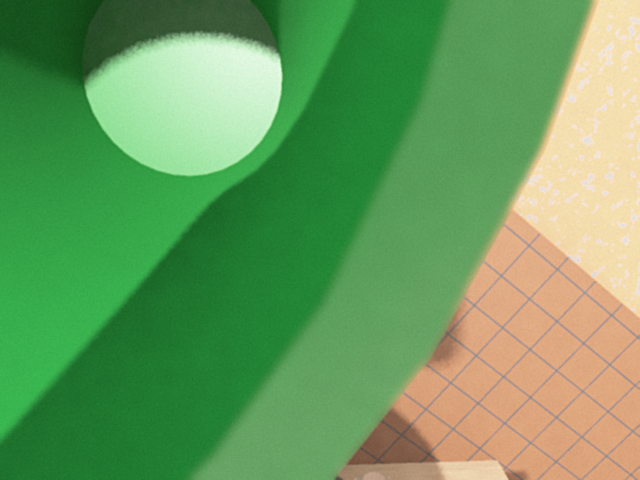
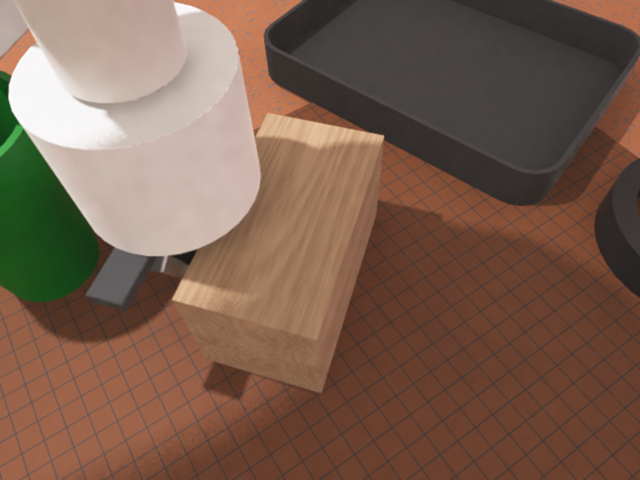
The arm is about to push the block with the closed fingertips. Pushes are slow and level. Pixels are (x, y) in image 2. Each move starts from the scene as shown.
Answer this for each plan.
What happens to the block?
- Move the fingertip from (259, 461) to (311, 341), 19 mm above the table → It slides, and turns counterclockwise by about 15° (seen from above).
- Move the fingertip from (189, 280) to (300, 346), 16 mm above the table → It slides, and turns counterclockwise by about 30° (seen from above).
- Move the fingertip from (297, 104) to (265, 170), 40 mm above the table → It slides, and turns counterclockwise by about 15° (seen from above).
